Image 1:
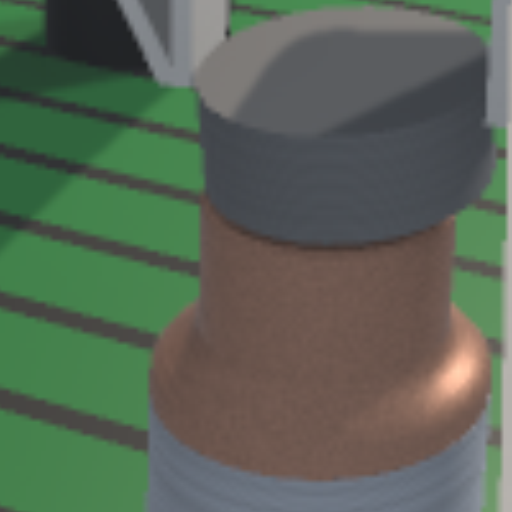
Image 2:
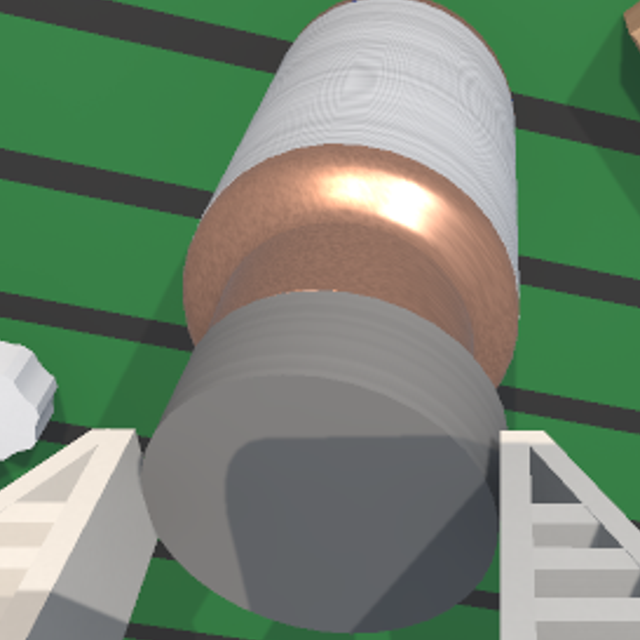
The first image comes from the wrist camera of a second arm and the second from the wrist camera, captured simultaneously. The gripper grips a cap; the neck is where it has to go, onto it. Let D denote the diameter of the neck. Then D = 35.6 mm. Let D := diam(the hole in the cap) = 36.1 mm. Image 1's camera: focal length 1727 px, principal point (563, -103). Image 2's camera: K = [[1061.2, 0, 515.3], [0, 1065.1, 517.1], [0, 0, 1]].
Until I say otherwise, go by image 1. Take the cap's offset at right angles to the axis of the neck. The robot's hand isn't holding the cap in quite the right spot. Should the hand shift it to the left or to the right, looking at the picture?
It should shift it to the left.

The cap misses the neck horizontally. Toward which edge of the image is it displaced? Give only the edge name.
right

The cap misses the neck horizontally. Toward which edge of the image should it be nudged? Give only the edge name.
left

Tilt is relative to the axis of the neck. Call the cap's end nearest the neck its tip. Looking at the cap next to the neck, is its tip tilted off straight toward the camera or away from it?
Its tip is tilted off away from the camera.

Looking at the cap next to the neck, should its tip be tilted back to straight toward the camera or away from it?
Its tip should be tilted back toward the camera.

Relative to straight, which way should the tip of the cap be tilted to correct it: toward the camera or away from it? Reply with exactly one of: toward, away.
toward

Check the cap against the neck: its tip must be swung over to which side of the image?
Left

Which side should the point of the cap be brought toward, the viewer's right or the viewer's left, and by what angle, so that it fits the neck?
The viewer's left, 5°
